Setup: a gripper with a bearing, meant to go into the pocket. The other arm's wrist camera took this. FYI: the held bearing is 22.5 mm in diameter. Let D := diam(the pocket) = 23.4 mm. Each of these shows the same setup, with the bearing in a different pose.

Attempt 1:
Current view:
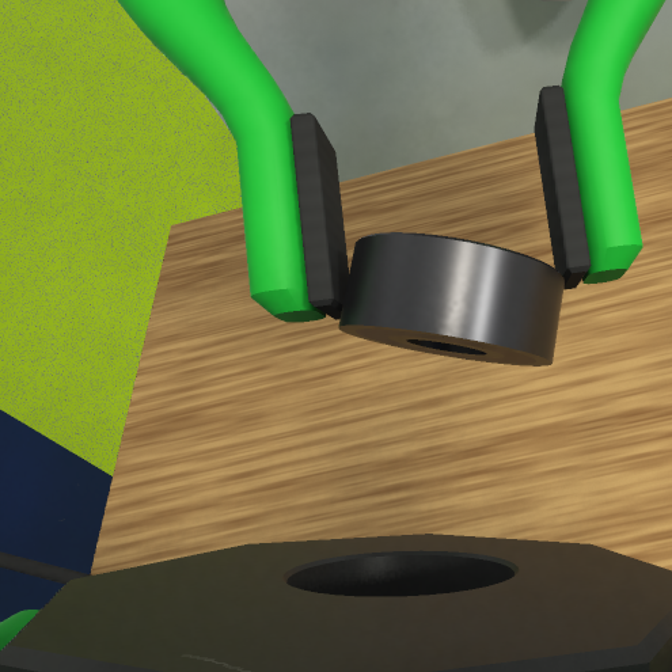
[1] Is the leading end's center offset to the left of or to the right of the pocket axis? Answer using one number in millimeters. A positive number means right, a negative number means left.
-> 3.9
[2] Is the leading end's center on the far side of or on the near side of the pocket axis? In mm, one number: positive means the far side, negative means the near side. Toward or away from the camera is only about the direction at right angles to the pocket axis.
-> -4.3
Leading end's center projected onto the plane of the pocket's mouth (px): (442, 577)

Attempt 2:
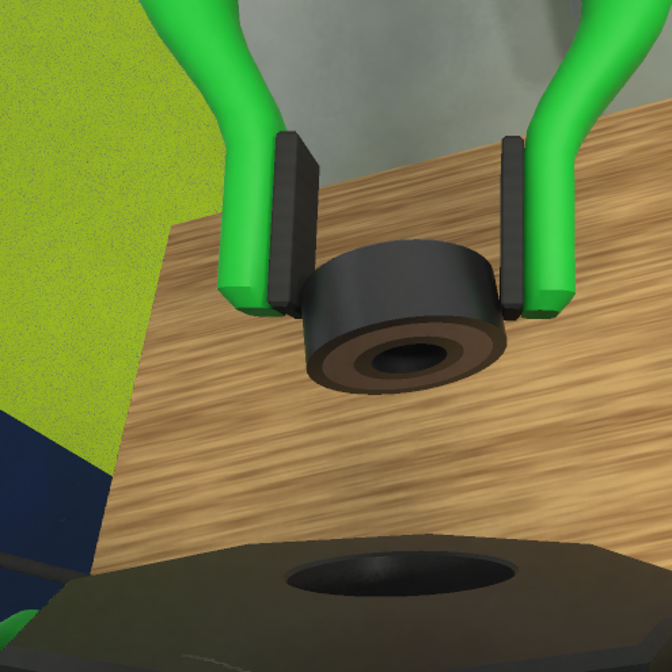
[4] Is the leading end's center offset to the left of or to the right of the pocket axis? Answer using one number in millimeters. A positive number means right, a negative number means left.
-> 0.0
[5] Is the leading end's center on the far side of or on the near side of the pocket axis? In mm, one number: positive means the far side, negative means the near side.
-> 2.5
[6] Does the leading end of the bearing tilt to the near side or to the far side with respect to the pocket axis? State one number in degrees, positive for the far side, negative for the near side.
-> -17.2
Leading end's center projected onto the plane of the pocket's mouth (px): (404, 565)

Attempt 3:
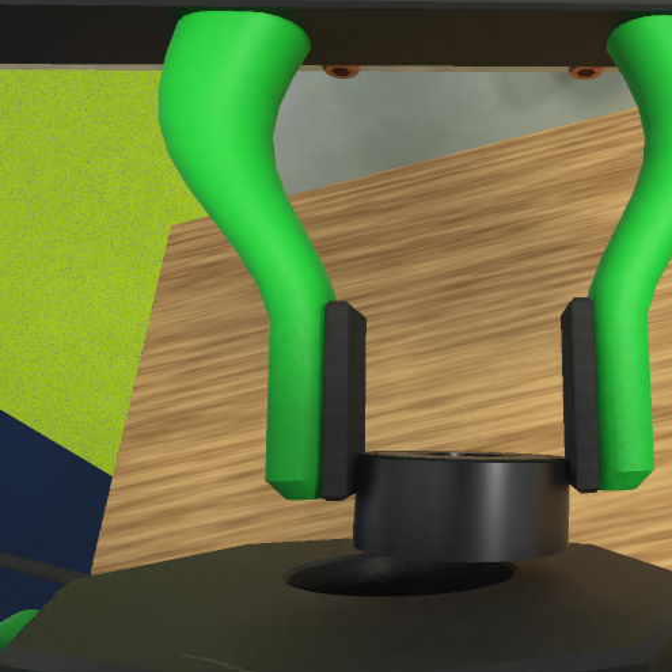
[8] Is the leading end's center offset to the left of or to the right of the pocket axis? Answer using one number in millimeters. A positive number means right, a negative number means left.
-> 6.0
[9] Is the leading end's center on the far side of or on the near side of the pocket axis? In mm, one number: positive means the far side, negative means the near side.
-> -1.2
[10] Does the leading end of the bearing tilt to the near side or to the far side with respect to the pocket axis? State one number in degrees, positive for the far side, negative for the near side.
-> -0.2
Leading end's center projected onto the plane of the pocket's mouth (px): (461, 571)

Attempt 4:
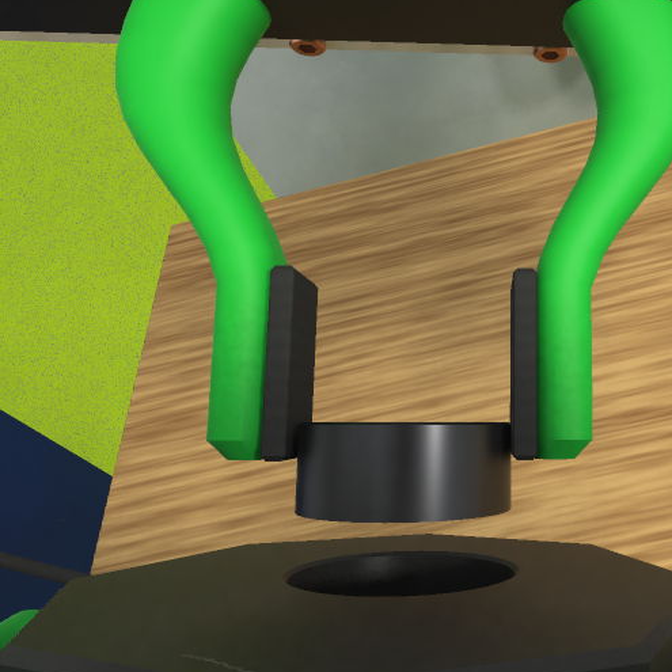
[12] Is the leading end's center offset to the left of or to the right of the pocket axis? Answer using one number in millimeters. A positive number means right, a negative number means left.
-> 0.0
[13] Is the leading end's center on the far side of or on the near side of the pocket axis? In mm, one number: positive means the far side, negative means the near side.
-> 0.0
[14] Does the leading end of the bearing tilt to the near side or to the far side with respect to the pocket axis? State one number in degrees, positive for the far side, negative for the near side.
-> 0.0
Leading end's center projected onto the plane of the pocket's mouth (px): (403, 570)

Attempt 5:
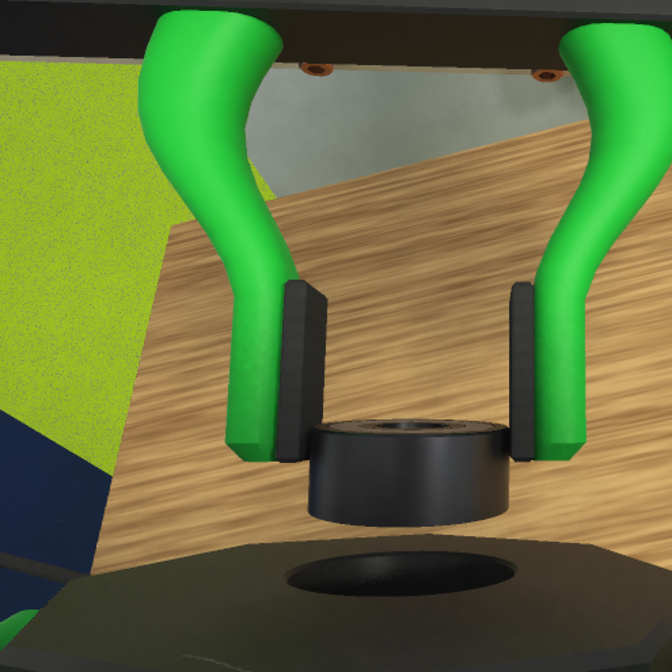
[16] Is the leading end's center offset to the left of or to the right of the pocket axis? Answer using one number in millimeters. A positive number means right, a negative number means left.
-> 0.5
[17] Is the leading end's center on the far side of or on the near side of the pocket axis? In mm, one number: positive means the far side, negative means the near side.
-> 5.7
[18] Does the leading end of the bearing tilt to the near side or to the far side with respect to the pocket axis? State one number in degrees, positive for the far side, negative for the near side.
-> 4.2
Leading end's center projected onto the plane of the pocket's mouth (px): (409, 560)

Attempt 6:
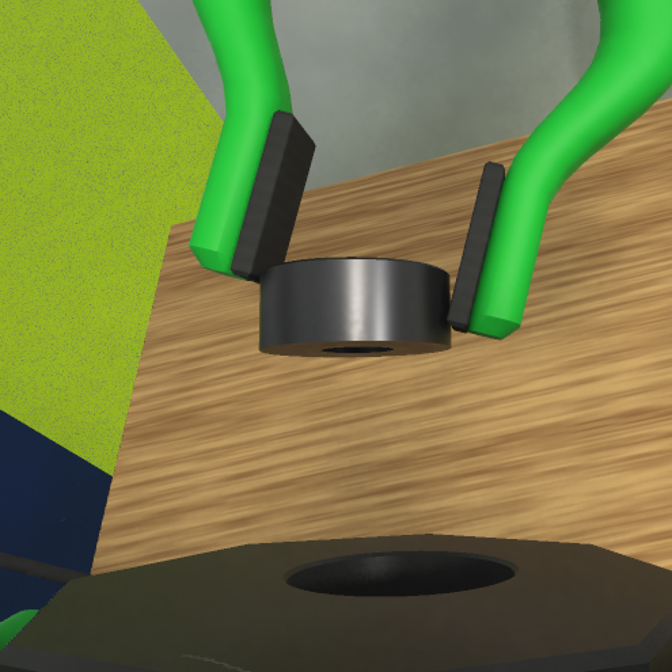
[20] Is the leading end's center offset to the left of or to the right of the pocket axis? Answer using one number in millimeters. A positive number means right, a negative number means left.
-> -5.8
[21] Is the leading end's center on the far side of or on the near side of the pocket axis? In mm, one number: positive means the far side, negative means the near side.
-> 9.4
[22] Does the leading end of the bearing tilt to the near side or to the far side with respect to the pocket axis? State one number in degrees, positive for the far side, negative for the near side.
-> 0.3
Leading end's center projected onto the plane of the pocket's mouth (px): (350, 556)

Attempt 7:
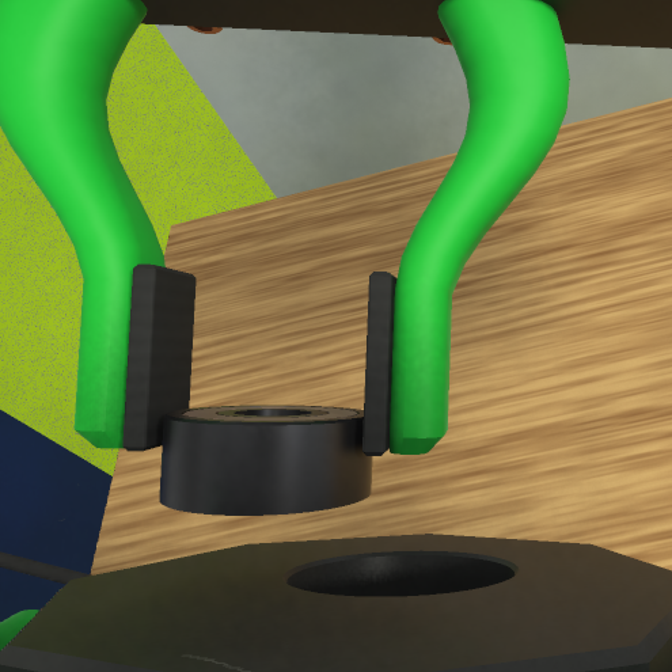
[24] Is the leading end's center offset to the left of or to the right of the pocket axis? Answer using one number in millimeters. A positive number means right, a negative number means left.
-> -14.5
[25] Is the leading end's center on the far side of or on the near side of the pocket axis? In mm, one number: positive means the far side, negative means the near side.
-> 8.9
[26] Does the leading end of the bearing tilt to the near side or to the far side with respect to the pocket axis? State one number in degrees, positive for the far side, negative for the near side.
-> 5.7
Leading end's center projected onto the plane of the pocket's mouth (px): (266, 561)

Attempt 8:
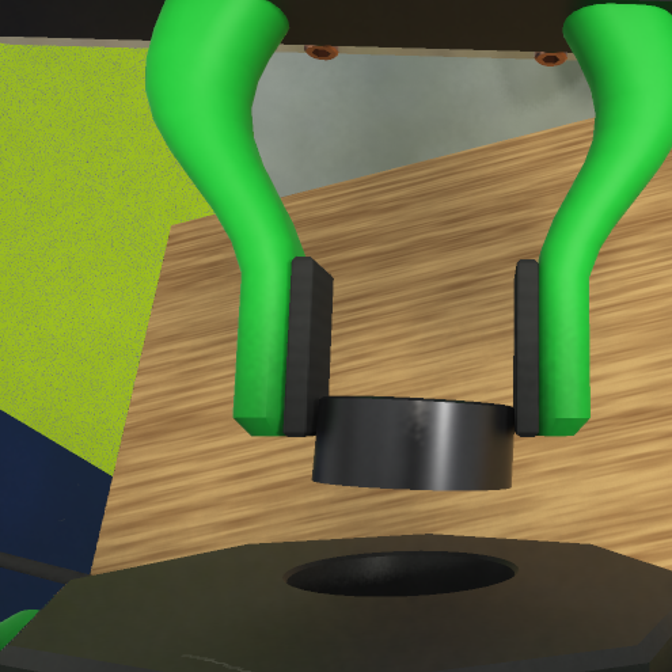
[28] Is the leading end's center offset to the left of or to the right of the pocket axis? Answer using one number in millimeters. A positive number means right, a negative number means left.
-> 0.8
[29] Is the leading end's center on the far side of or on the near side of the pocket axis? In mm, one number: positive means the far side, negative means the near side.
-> 5.6
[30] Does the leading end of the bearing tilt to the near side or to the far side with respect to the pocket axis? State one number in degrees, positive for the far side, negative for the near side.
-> -1.1
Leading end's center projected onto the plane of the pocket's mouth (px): (411, 560)
